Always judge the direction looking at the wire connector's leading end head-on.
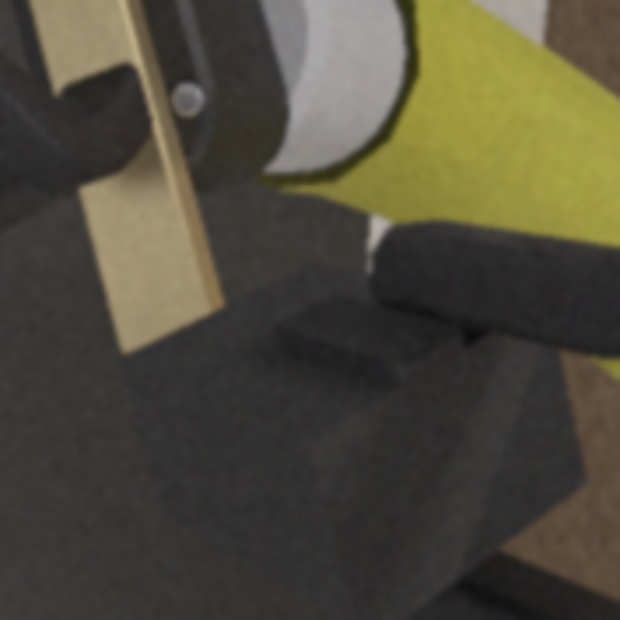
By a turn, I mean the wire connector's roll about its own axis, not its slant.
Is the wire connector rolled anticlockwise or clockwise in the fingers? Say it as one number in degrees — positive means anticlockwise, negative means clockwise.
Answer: -16
